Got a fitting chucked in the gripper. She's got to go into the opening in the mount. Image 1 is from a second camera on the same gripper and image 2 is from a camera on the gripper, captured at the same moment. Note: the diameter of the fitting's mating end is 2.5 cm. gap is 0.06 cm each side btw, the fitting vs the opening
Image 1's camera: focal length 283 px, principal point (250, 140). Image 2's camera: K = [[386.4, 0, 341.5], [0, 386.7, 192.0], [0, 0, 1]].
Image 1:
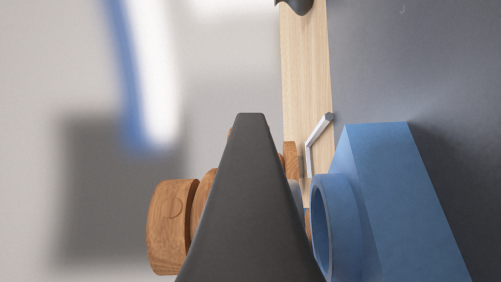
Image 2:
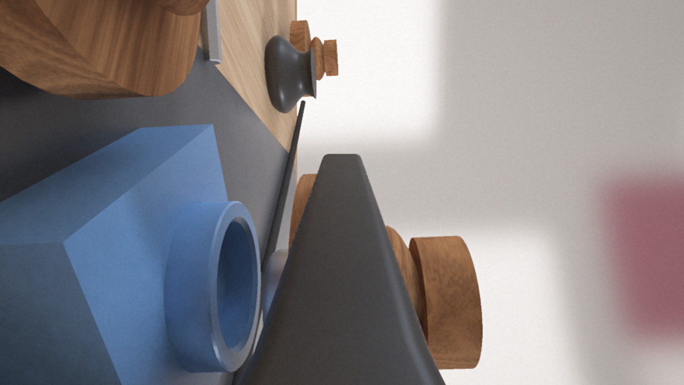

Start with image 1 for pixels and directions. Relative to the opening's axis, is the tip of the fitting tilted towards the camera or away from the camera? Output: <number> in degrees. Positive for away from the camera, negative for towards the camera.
0

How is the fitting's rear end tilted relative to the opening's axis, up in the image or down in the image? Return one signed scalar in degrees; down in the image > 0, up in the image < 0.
0

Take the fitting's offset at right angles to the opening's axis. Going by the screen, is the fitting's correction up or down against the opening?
The correction is down on the screen.

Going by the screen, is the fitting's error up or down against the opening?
The error is up on the screen.

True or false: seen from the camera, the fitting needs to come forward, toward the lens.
False

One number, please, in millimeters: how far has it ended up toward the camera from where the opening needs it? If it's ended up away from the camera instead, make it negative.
+7 mm

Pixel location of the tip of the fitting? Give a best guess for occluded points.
(299, 220)

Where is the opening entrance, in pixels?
(318, 228)

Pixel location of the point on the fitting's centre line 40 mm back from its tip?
(168, 225)

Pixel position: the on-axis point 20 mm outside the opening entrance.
(256, 231)

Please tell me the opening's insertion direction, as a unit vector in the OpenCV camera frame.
[1.00, -0.05, -0.04]

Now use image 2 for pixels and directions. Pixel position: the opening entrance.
(240, 282)

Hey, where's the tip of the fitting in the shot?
(275, 305)

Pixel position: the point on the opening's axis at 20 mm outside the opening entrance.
(333, 278)

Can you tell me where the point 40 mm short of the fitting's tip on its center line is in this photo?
(456, 299)

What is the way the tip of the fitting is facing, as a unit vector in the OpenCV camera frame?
[-1.00, 0.05, 0.04]

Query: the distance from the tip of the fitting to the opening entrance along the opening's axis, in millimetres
7 mm

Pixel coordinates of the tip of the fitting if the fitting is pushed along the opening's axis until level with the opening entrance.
(246, 306)

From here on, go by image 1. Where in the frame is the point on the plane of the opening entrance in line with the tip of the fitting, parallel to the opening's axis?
(321, 220)
